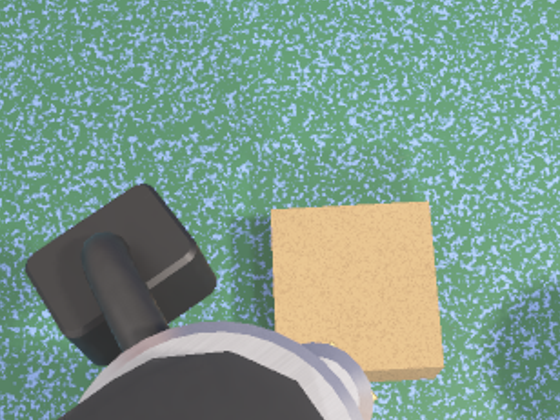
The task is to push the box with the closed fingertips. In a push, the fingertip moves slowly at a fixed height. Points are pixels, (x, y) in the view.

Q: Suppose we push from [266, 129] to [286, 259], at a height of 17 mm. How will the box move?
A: It slides, and turns counterclockwise by about 25° (seen from above).
